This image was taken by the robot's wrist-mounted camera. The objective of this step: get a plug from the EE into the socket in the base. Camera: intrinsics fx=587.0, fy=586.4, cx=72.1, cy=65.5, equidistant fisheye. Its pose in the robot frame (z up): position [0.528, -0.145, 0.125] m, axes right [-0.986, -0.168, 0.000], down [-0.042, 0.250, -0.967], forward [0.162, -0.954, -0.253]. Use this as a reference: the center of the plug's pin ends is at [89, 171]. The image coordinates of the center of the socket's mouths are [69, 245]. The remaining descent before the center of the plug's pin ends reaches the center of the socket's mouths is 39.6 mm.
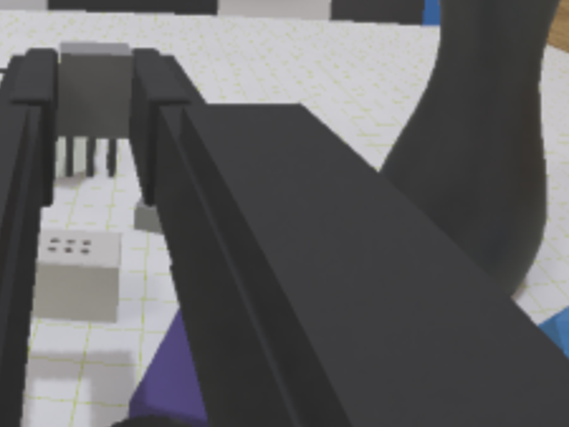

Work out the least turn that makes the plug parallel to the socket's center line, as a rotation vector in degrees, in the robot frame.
[0, 2, 0]

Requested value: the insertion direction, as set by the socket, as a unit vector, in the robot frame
[0.00, 0.00, -1.00]

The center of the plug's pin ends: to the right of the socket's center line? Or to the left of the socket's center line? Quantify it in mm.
5.4 mm right

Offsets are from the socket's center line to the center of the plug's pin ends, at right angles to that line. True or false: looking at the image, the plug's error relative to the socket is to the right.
True

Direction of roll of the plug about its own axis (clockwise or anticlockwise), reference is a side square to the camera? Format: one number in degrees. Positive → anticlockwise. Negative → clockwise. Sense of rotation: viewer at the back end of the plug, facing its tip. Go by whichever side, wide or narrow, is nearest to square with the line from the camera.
2.7

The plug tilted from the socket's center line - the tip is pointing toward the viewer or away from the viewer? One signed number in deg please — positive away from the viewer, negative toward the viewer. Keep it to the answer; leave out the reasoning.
0.3

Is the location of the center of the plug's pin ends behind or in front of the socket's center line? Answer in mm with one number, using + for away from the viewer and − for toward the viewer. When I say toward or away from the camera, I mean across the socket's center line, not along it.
-29.2

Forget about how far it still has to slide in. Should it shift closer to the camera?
No

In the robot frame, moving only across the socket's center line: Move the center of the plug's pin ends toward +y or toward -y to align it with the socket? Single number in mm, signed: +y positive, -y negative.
-28.0

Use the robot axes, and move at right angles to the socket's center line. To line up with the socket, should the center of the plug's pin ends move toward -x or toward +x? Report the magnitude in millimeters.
9.9 mm +x
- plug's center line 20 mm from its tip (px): [93, 93]
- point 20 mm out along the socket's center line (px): [69, 189]
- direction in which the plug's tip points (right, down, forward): [-0.03, 0.97, 0.26]
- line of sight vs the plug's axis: 64.8°
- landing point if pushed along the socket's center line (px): [88, 301]
